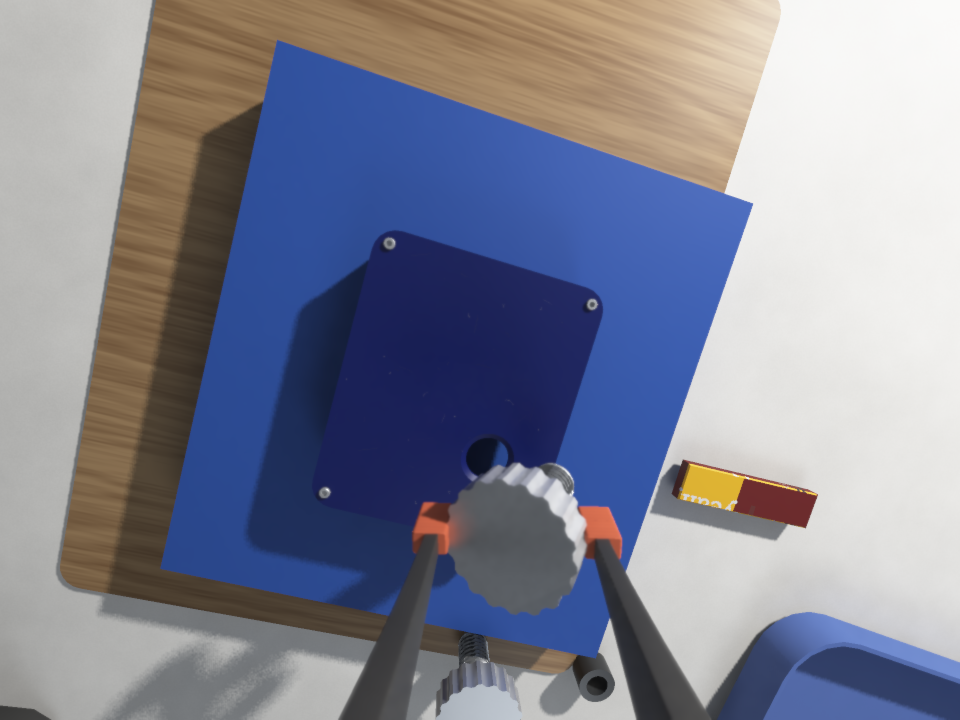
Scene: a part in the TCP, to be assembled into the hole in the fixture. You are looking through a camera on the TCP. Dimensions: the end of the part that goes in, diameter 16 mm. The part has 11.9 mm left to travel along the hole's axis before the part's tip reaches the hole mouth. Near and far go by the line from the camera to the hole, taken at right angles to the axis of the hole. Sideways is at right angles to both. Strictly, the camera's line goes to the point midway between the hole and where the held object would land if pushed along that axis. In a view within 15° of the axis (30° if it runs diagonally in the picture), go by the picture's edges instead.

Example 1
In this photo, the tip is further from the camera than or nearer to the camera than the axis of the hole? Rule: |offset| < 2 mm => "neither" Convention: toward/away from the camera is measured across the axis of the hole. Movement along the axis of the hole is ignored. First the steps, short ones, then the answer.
Tip at (553, 483), hole at (487, 459)
Gap along the axis ≈ 11.9 mm
Pushed straight in, it lands at (546, 470)
Its miss has a component of 33.5 px further from the camera
Scale that way ≈ 2.46 px/mm
Offset = 33.5 / 2.46 = 13.6 mm
=> Further
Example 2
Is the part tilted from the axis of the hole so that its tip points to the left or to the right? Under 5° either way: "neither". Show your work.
Tip at (553, 483)
30 mm back along its center line: (525, 521)
If it were straight, that would be at (578, 524)
The difference has a component of 46.1 px to the left
At about 3.36 px/mm, that's 46.1 / 3.36 = 13.7 mm
Its tail end leans asin(13.7 / 30) = 27° that way, so its tip points to the right
=> Right
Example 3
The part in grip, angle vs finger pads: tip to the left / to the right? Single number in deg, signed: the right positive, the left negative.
+22
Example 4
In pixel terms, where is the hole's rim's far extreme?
(495, 478)
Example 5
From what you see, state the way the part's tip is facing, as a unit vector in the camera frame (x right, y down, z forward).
[0.43, -0.13, 0.90]
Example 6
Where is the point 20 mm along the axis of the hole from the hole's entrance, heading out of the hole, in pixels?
(493, 480)
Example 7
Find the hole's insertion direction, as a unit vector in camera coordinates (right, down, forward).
[-0.08, -0.13, 0.99]
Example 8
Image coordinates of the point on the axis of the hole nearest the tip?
(490, 471)
